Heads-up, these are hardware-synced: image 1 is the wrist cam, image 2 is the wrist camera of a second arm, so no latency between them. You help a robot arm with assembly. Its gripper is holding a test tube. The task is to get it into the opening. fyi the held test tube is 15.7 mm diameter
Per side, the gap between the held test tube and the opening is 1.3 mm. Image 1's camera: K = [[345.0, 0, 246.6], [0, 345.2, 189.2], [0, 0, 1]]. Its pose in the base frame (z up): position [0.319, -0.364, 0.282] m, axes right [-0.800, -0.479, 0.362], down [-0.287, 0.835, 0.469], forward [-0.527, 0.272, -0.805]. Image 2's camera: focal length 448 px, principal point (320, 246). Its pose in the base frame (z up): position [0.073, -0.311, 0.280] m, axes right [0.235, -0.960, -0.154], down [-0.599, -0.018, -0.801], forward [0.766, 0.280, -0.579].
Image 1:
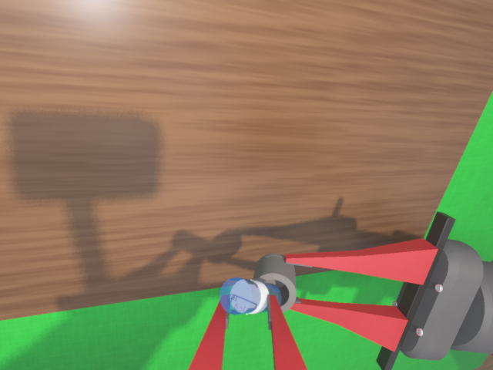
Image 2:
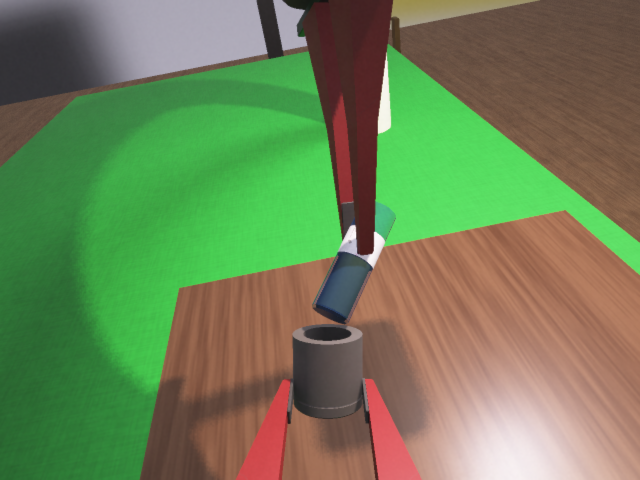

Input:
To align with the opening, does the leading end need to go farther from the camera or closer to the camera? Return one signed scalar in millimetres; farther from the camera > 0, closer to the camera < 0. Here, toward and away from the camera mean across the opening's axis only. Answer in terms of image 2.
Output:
-2.8

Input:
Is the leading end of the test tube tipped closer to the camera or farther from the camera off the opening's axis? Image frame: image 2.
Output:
closer
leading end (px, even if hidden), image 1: (268, 297)
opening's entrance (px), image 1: (273, 293)
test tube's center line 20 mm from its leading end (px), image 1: (256, 296)
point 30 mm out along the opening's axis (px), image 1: (271, 326)
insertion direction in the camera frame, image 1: [0.11, -0.25, 0.96]
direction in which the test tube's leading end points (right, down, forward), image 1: [0.35, 0.29, 0.89]
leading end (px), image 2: (329, 315)
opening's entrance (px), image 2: (327, 333)
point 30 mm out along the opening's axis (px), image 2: (326, 254)
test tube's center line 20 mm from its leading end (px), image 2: (350, 270)
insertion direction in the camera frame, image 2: [0.01, 1.00, 0.10]
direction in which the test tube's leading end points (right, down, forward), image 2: [-0.43, 0.86, -0.29]
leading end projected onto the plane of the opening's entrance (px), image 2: (329, 331)
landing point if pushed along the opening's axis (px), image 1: (268, 291)

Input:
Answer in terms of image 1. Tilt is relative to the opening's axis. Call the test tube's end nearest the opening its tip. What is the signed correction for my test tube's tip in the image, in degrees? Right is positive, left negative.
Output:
-17°

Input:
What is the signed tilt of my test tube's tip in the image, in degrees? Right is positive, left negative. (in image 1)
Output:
17°
